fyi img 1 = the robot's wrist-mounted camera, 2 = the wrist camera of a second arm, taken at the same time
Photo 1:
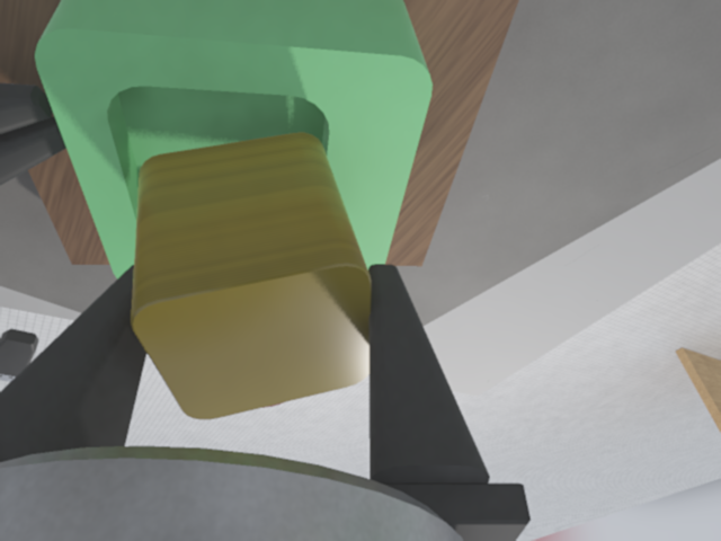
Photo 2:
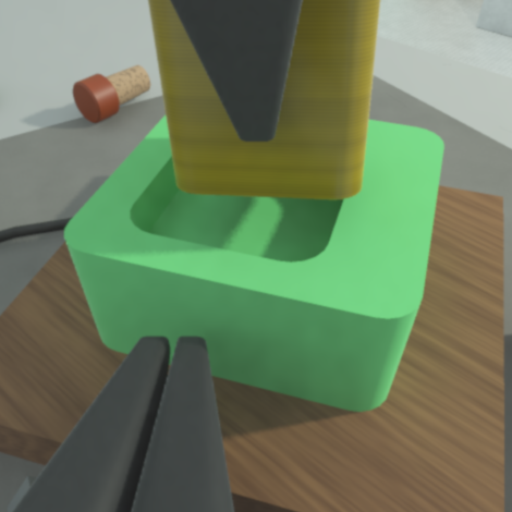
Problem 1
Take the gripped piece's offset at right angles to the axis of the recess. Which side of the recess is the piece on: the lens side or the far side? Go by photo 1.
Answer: the far side

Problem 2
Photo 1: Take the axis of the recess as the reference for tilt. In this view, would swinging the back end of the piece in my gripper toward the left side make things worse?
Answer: No

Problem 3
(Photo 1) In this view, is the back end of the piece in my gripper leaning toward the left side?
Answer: No

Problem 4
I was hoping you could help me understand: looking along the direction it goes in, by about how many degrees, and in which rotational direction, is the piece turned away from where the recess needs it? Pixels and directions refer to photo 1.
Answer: 9° counterclockwise

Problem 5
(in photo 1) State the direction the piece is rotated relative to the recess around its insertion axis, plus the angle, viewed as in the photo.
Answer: counterclockwise, 9°

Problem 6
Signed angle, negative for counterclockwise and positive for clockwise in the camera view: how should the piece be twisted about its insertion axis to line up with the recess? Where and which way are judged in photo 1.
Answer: 9°

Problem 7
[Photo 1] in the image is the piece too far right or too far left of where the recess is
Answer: too far right

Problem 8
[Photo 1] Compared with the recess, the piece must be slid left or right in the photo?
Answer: Left

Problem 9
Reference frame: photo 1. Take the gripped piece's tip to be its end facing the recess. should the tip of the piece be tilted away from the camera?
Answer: no

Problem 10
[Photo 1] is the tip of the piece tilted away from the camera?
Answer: yes
